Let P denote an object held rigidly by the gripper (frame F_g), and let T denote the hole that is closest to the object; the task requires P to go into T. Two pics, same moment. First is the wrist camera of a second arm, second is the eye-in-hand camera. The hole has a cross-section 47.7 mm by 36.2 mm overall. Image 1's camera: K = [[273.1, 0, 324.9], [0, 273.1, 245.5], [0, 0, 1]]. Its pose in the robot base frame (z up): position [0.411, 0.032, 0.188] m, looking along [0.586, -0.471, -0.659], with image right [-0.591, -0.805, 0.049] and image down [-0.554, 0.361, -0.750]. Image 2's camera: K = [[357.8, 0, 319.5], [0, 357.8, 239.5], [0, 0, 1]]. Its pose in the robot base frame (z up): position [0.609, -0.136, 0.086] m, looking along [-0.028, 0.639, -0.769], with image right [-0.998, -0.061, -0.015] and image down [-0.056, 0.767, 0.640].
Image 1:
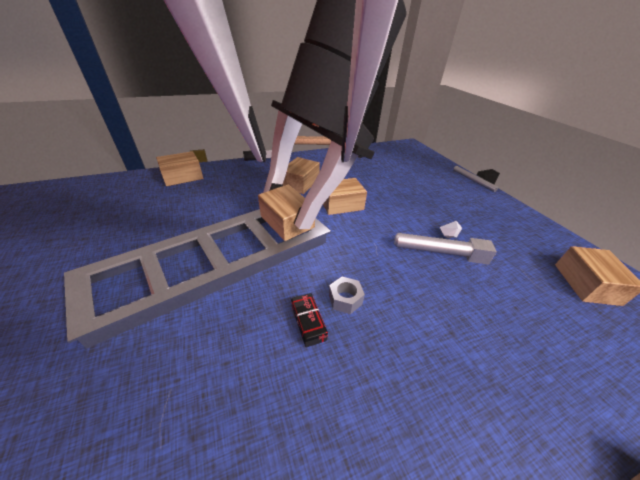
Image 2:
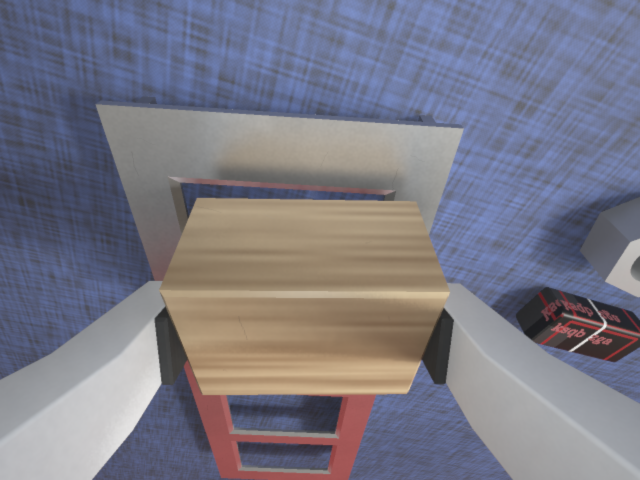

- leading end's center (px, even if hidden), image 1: (287, 222)
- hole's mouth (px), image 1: (282, 223)
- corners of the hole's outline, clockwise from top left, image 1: (255, 218), (285, 207), (309, 230), (277, 242)
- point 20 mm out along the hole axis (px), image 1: (280, 207)
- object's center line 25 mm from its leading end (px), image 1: (286, 201)
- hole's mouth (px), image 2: (283, 250)
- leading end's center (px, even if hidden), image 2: (307, 256)
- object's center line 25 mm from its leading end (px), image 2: (306, 346)
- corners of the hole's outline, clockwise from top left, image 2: (178, 184), (386, 197), (364, 300), (202, 291)
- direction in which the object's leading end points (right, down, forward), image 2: [-0.02, -0.66, 0.75]
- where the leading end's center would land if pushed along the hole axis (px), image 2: (307, 242)
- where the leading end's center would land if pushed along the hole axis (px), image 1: (287, 226)
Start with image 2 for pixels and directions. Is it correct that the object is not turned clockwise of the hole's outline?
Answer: Yes
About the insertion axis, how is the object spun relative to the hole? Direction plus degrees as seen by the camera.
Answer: CCW 2°
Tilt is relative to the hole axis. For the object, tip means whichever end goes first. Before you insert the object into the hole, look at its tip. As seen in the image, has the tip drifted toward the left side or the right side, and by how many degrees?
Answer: The left side, 2 degrees
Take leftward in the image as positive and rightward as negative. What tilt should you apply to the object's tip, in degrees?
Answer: -2°
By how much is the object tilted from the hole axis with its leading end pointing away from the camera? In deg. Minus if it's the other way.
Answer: -2
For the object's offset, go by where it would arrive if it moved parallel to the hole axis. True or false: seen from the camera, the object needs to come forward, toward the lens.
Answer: False
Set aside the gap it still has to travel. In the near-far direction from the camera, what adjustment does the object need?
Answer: Move it farther from the camera.
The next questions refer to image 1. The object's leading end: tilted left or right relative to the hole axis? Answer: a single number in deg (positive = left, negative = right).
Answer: -1
